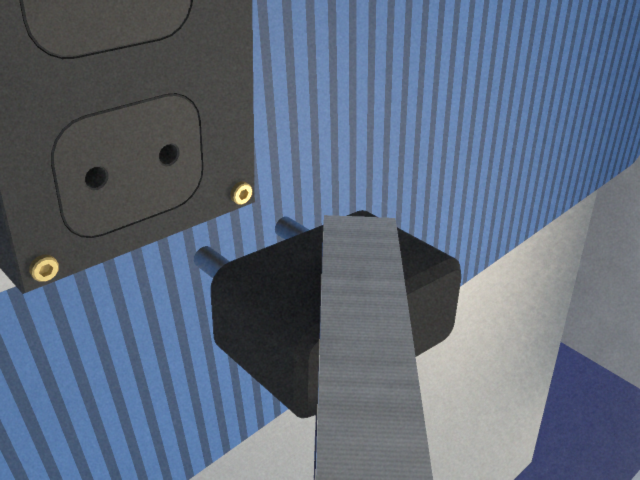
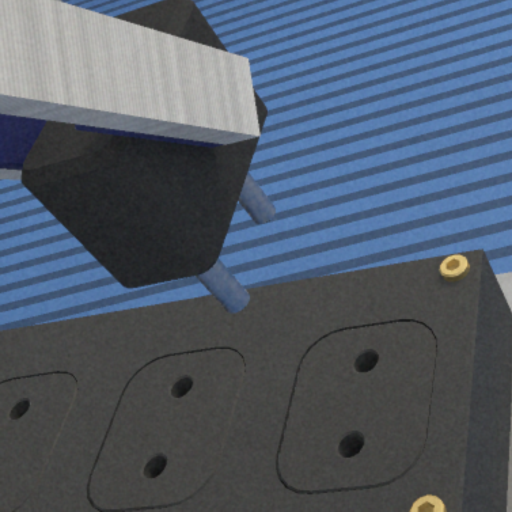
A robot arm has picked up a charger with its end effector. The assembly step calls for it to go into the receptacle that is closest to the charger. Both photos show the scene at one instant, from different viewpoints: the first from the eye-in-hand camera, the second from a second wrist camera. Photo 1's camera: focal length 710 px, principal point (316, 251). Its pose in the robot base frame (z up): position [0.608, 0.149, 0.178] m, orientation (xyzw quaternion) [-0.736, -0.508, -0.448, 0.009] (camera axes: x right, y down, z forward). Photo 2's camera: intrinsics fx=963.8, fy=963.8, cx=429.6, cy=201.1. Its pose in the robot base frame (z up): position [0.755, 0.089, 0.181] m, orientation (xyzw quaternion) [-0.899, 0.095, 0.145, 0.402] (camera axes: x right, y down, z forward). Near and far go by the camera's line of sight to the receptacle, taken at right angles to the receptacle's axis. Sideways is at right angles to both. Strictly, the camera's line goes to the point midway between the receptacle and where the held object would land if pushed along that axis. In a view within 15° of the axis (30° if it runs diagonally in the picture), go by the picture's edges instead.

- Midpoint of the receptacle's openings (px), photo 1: (133, 166)
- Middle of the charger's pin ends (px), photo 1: (243, 239)
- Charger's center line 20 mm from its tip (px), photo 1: (308, 284)
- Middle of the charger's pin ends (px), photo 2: (253, 258)
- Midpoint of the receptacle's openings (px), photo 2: (357, 401)
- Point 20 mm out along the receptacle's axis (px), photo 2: (315, 338)
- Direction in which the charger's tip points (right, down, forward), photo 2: [0.39, 0.66, 0.64]
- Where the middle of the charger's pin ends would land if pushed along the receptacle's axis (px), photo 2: (352, 401)
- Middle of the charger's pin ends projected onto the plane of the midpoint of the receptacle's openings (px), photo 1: (133, 161)
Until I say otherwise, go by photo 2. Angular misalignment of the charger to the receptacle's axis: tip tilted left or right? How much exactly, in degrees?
Right, 4 degrees
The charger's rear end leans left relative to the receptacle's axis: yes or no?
Yes
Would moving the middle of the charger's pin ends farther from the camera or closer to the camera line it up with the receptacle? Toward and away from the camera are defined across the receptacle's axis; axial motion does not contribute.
Closer
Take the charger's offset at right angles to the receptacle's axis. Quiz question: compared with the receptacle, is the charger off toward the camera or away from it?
Away from it
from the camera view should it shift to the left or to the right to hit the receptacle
to the right
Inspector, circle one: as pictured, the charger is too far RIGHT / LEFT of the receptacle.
Left
